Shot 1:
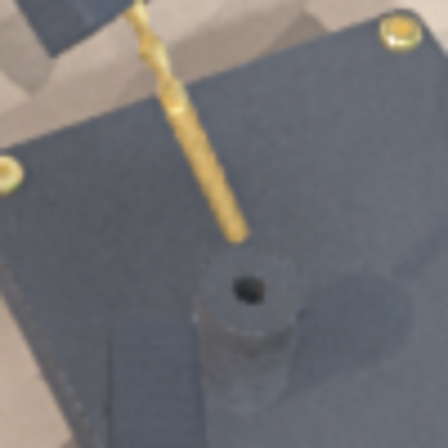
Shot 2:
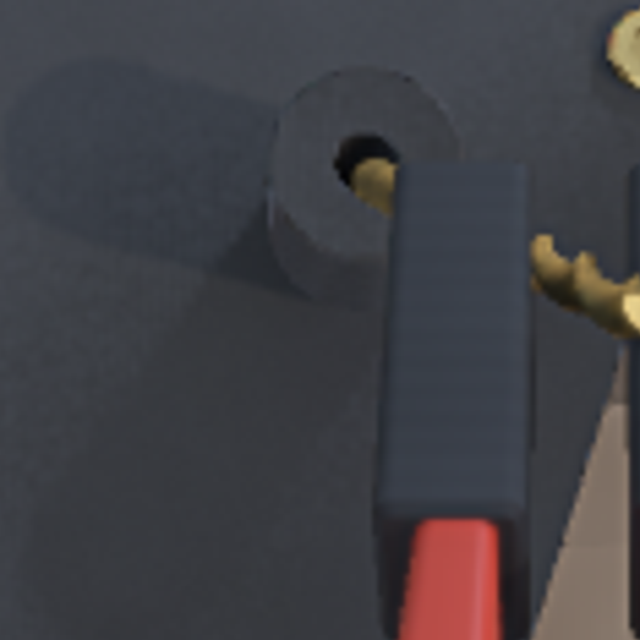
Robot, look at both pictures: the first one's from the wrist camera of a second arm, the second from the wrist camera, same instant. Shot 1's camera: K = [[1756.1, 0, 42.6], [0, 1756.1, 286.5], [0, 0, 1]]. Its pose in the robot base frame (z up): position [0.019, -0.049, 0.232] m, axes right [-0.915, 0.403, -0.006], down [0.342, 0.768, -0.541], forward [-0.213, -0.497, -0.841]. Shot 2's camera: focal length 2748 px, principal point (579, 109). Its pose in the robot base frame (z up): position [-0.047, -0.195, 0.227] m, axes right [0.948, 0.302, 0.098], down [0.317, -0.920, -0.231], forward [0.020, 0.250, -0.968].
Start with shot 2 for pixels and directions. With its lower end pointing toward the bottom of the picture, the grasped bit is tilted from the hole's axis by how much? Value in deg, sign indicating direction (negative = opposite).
-18
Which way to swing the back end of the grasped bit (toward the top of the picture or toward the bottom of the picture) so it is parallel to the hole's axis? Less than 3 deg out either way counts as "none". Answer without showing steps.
Up
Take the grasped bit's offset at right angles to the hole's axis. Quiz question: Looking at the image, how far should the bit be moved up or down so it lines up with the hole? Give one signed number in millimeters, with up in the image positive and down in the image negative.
+3.4 mm
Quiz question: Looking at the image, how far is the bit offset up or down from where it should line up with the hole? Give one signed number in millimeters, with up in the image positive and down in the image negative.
-3.4 mm
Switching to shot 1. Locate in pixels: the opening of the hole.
(251, 288)
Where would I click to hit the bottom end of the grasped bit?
(237, 234)
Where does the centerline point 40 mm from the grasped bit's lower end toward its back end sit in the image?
(137, 21)
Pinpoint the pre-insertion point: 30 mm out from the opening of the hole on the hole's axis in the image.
(274, 152)
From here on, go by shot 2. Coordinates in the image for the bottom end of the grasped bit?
(373, 181)
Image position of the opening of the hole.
(366, 162)
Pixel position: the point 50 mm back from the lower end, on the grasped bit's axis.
(596, 291)
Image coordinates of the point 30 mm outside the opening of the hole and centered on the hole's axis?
(377, 57)
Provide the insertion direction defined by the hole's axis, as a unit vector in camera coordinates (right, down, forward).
[-0.10, 0.23, 0.97]
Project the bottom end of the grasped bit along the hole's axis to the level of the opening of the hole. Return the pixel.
(370, 208)
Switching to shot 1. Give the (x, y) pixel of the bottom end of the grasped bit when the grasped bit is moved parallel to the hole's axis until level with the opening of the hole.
(231, 274)
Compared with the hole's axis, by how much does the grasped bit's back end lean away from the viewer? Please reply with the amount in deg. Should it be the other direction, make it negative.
1
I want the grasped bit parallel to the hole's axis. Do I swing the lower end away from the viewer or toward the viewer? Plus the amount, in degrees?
Away, 1 deg
